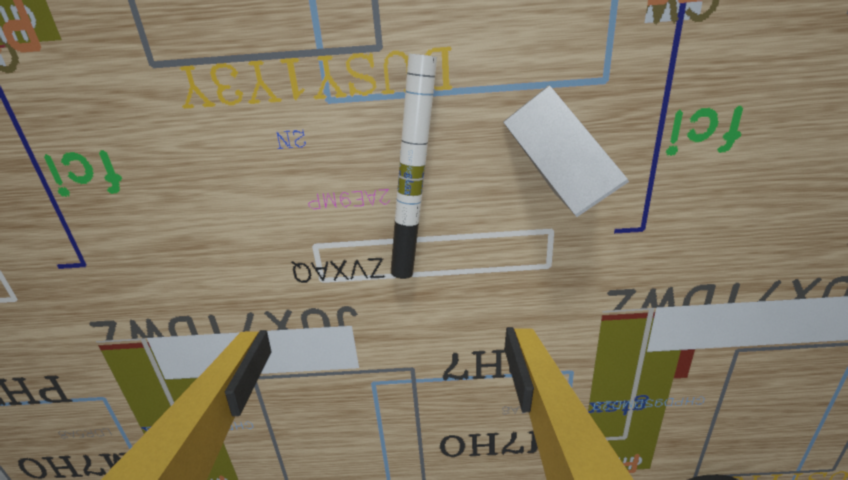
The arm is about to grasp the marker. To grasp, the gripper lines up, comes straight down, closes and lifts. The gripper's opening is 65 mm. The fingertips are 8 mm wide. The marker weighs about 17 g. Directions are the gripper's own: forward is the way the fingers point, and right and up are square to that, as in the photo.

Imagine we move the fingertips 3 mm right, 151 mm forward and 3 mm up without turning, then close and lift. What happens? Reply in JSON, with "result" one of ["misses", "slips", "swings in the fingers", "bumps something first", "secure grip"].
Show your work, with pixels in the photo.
Open fingertips: [358, 177] and [463, 176]
Their height above the table: 14 mm
Way in: clear.
The fingers overlap it by 2 mm from their tips.
They meet a corner or a slope.
That's too steep for friction to hold.
Answer: {"result": "slips"}
